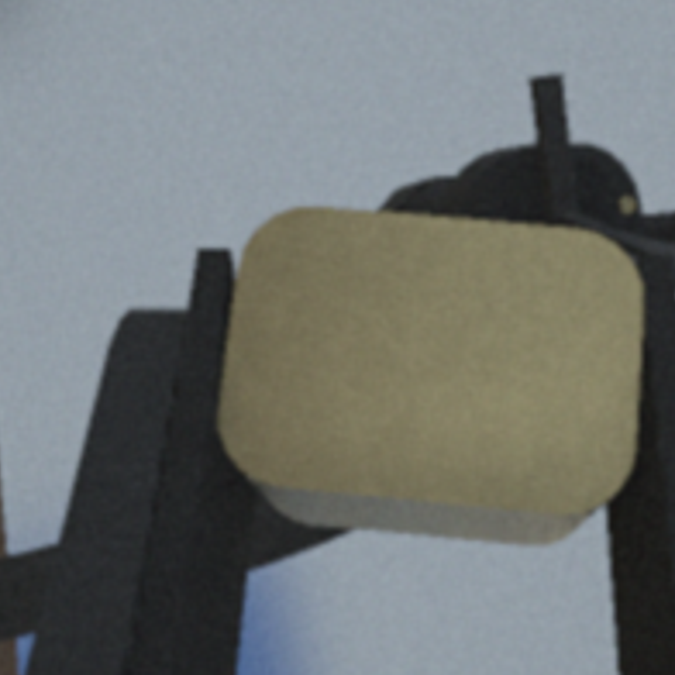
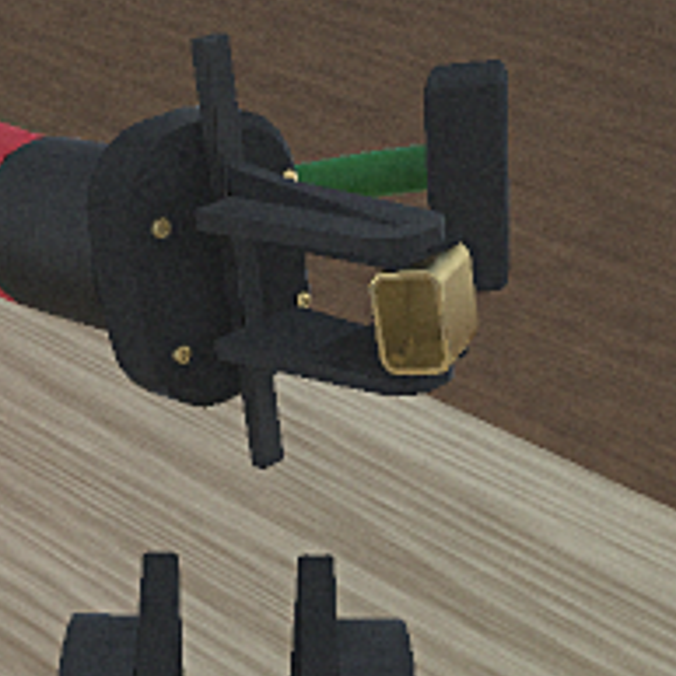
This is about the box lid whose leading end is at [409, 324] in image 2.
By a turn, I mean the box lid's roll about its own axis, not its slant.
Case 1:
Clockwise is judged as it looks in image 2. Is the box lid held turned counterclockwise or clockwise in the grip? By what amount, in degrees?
4° counterclockwise
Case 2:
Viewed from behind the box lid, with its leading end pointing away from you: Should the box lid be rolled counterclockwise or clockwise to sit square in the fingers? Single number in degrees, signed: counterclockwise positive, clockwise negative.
4
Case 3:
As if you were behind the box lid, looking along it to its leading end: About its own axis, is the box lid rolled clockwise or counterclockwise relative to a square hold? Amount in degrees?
4° clockwise
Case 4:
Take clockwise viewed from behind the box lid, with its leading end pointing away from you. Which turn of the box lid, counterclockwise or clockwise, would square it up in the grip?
Counterclockwise
